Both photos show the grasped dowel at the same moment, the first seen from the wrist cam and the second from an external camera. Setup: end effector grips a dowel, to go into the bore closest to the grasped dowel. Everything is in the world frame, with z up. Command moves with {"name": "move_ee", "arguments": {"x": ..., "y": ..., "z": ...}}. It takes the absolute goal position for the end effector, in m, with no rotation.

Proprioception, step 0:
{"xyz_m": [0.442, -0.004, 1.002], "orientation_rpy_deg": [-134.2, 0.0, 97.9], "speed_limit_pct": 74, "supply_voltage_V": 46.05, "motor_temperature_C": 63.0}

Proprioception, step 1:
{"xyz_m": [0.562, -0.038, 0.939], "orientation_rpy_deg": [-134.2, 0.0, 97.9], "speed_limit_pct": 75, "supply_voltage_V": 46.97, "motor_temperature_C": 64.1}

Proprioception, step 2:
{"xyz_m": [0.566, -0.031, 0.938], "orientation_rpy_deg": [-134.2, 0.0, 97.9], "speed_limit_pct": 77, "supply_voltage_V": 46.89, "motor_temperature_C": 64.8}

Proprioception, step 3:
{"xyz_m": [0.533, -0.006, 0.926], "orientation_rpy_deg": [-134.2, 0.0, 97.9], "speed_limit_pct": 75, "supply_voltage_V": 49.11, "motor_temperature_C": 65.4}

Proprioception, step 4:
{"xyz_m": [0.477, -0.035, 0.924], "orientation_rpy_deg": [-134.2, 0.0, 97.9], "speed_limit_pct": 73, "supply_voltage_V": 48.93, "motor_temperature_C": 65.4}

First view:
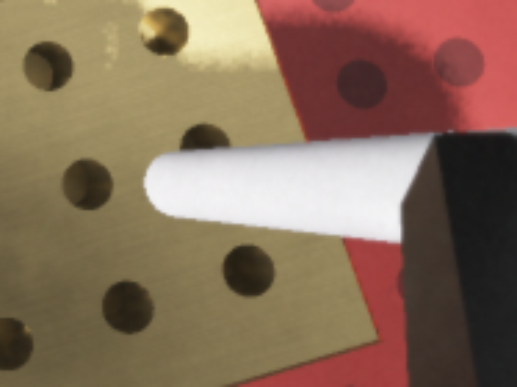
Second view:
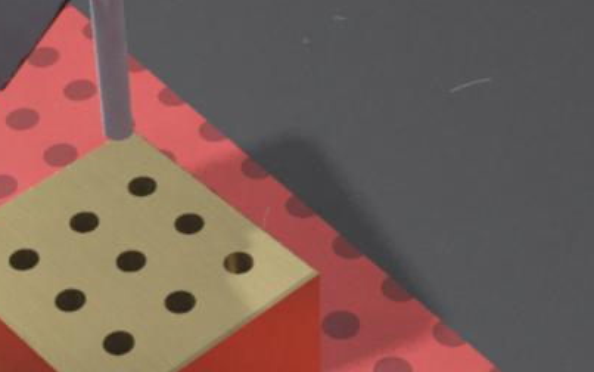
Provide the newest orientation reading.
[-134.2, 0.0, 97.9]
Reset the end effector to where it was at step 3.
{"name": "move_ee", "arguments": {"x": 0.533, "y": -0.006, "z": 0.926}}
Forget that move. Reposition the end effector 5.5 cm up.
{"name": "move_ee", "arguments": {"x": 0.477, "y": -0.035, "z": 0.979}}
